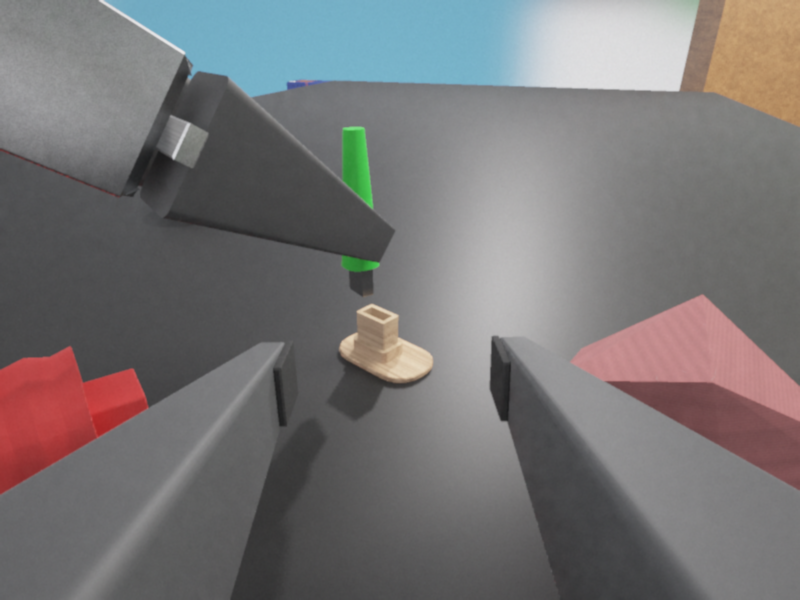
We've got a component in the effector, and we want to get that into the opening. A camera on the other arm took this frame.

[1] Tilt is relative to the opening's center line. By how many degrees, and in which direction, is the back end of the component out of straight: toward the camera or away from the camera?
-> 3°, away from the camera
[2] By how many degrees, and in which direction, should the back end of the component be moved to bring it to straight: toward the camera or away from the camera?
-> 3°, toward the camera
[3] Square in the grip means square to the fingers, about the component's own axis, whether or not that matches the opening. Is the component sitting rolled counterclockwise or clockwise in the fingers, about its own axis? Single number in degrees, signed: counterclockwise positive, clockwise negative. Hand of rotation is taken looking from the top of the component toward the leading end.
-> -4
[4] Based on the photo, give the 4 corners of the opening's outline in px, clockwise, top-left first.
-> x=362, y=311, x=371, y=306, x=392, y=315, x=383, y=320
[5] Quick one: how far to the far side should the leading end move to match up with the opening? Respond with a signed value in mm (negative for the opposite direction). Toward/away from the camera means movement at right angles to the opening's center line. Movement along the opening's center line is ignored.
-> -3
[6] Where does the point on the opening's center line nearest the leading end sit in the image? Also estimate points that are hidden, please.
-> x=377, y=294
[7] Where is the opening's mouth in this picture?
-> x=377, y=313
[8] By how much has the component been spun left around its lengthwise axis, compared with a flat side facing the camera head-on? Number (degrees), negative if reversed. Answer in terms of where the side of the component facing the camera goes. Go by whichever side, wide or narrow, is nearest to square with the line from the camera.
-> -28
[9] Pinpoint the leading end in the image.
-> x=361, y=291
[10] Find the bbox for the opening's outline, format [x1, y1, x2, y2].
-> [362, 306, 392, 320]
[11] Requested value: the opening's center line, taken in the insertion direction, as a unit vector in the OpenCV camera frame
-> [-0.01, 0.89, 0.45]
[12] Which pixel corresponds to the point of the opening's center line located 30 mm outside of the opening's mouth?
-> x=376, y=253
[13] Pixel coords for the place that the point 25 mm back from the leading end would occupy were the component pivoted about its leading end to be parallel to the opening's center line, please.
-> x=360, y=240
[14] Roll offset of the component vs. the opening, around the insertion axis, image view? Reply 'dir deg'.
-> cw 16
